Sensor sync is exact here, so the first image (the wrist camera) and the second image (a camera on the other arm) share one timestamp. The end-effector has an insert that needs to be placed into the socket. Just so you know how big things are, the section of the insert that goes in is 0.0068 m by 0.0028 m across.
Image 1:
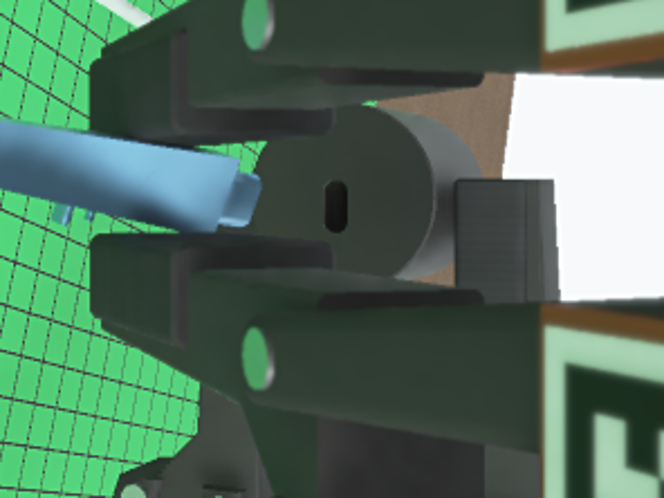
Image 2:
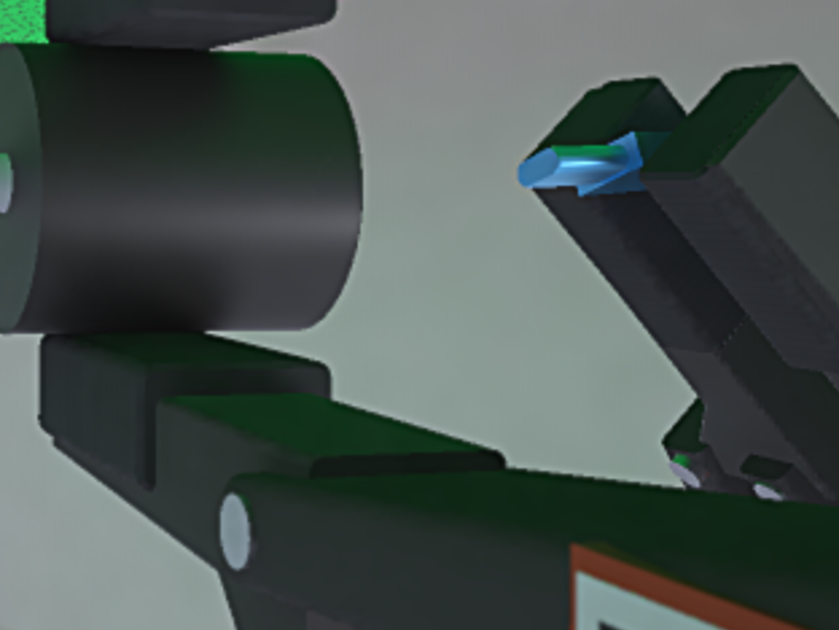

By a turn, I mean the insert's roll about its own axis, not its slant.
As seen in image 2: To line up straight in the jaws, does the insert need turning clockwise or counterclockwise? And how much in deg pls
Clockwise, 19°
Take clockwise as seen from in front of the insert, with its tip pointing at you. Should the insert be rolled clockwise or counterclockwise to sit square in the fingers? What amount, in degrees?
Clockwise, 19°
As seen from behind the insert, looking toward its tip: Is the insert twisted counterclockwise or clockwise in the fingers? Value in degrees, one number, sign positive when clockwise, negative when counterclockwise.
+19
